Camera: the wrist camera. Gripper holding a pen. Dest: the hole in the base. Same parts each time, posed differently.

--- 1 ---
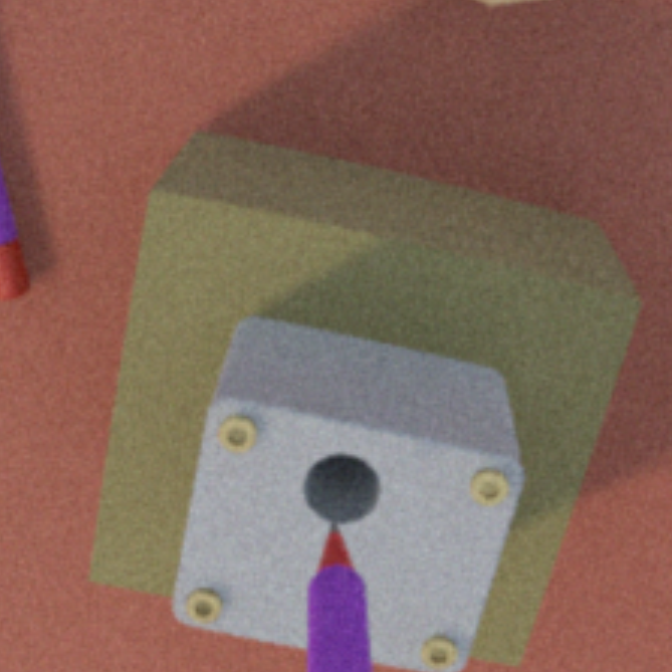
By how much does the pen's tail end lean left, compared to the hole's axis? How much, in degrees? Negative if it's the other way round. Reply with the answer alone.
-3
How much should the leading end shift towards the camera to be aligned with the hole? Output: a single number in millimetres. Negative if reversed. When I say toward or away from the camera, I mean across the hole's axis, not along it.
+0.8
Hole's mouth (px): x=341, y=489
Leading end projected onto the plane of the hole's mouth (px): x=336, y=493

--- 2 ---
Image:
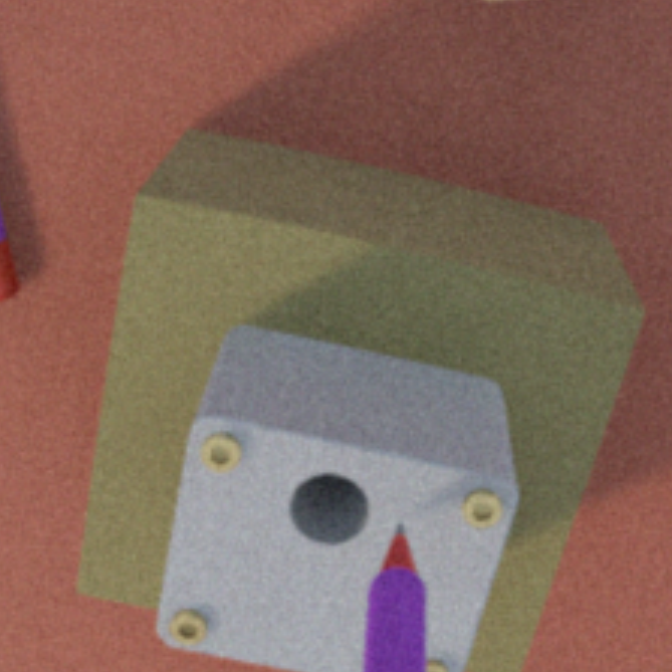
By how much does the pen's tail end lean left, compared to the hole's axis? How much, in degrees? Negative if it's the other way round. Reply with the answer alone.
+1
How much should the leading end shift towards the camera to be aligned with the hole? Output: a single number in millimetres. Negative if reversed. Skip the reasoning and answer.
+0.9
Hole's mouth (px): x=329, y=509
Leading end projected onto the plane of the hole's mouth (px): x=400, y=519

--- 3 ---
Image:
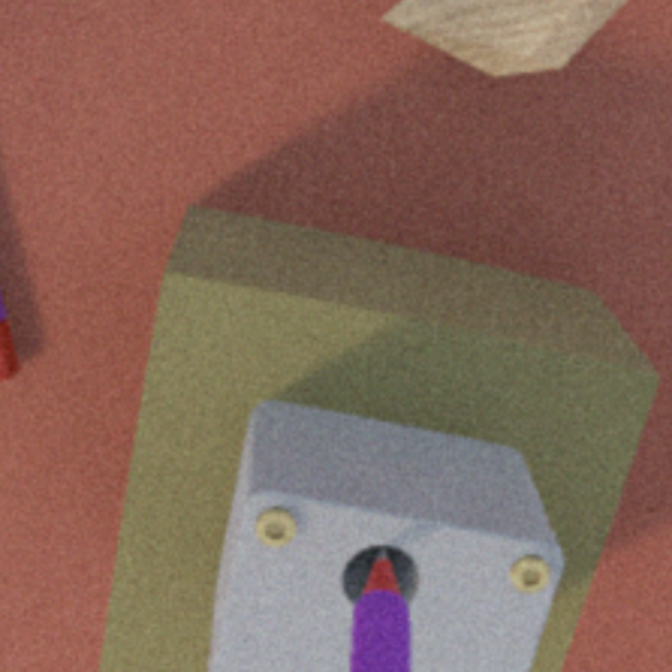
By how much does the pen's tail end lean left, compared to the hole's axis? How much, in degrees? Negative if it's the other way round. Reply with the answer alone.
+4
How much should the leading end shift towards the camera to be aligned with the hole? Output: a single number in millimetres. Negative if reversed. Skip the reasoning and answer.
-5.4
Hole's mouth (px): x=381, y=580
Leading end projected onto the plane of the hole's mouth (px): x=382, y=550
